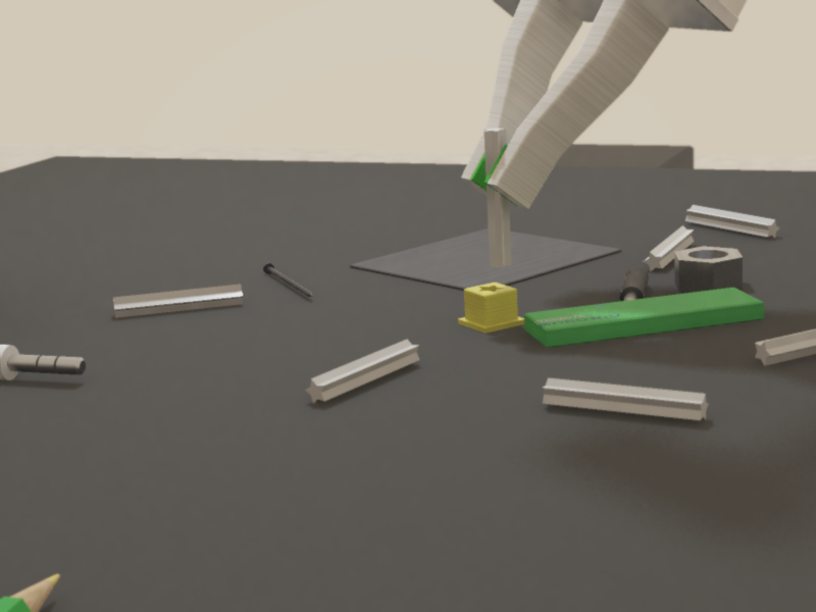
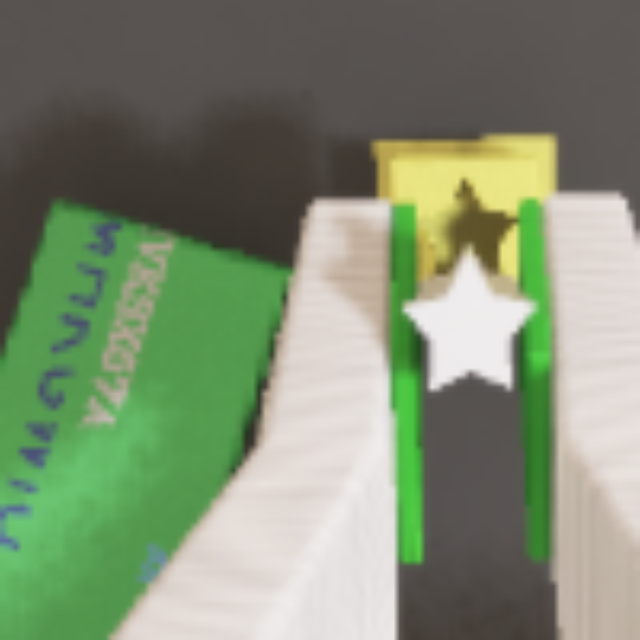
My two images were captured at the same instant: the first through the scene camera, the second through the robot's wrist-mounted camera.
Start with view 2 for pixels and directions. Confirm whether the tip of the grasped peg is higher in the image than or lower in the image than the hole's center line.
Lower

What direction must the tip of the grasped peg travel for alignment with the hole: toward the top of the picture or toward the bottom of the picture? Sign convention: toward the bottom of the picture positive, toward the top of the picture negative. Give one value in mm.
-5.0

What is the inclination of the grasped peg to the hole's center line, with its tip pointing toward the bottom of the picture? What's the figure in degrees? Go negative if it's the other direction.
0

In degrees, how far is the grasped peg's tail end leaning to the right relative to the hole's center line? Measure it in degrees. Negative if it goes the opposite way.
0
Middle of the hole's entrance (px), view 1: (490, 288)
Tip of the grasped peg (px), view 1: (499, 265)
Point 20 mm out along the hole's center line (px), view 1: (487, 238)
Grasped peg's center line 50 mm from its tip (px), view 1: (494, 137)
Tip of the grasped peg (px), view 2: (469, 295)
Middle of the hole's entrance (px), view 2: (466, 236)
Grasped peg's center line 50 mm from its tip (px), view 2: (469, 326)
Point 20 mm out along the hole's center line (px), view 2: (466, 239)
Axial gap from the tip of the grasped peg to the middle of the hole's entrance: 8.3 mm
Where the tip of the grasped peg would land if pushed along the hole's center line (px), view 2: (469, 291)
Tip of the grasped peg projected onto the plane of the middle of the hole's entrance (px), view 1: (500, 286)
